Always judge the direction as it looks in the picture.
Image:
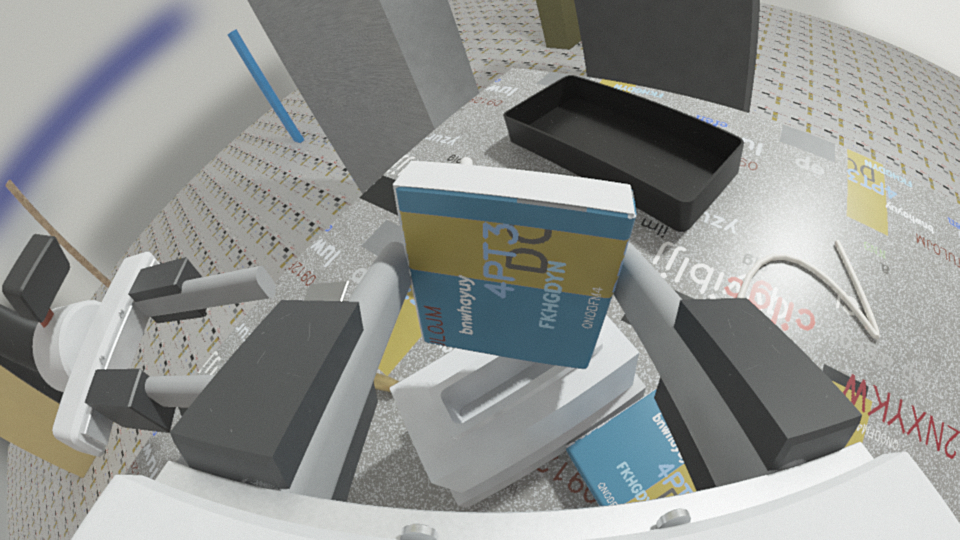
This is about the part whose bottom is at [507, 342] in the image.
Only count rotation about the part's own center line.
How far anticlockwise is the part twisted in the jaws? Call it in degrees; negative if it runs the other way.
-12.1
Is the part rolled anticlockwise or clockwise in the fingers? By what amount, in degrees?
12.1° clockwise
